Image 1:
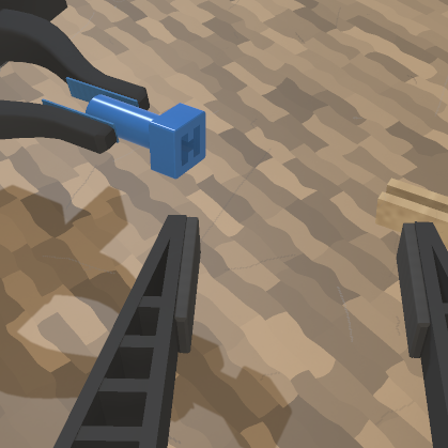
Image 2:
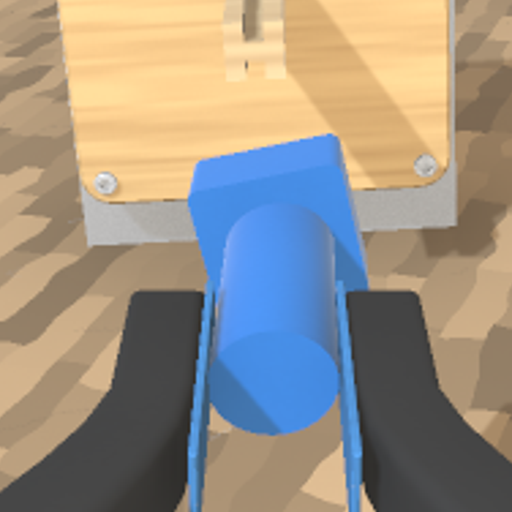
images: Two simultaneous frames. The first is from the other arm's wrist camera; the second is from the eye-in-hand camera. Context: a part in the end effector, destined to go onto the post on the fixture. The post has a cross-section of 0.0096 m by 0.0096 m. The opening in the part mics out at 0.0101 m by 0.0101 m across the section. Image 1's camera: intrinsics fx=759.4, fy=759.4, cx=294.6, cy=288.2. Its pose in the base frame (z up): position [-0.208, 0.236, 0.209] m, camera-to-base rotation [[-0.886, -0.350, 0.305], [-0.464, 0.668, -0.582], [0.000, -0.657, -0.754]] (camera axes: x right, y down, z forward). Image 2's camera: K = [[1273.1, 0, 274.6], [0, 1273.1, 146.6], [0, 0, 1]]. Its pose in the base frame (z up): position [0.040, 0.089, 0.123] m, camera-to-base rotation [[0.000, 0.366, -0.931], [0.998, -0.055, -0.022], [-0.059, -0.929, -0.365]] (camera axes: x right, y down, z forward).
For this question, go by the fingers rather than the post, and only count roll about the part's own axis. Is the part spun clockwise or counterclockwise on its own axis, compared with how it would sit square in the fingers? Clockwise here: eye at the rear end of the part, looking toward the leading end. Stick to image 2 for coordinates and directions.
Counterclockwise
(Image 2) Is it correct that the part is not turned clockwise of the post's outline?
Yes
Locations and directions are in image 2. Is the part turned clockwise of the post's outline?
No.
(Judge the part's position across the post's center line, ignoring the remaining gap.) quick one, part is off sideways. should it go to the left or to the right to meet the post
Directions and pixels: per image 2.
to the left
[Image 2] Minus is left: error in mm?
4.1 mm
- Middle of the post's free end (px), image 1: (383, 200)
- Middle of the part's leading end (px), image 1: (190, 145)
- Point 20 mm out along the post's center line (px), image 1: (320, 179)
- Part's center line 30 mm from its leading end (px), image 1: (113, 116)
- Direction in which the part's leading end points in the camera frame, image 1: [0.87, 0.37, -0.32]
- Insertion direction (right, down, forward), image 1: [0.89, 0.35, -0.31]
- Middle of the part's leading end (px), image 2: (281, 212)
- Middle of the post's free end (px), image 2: (254, 51)
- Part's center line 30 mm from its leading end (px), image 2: (274, 346)
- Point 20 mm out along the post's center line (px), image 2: (252, 92)
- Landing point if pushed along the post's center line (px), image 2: (279, 51)
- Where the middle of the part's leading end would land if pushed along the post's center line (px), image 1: (377, 210)
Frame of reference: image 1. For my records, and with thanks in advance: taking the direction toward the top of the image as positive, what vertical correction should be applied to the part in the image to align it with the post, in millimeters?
+3.0 mm
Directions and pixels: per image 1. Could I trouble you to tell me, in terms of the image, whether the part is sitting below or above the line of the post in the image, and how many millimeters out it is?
Below, 3.0 mm
